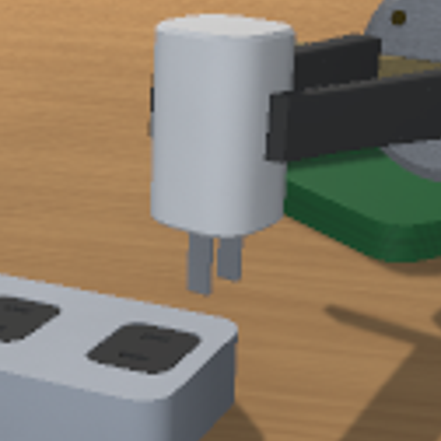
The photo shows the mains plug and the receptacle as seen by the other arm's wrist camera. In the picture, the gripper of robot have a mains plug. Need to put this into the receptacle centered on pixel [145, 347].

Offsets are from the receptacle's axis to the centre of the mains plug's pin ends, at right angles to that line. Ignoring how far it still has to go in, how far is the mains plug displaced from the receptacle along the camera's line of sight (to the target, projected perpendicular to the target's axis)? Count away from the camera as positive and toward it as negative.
+6.7 mm
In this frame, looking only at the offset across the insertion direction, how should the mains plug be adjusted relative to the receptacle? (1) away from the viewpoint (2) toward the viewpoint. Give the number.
2
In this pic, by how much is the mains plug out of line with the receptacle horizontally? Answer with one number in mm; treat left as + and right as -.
-16.4 mm
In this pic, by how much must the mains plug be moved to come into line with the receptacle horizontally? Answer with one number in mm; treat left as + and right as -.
+16.4 mm
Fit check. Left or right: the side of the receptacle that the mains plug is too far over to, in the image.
Right
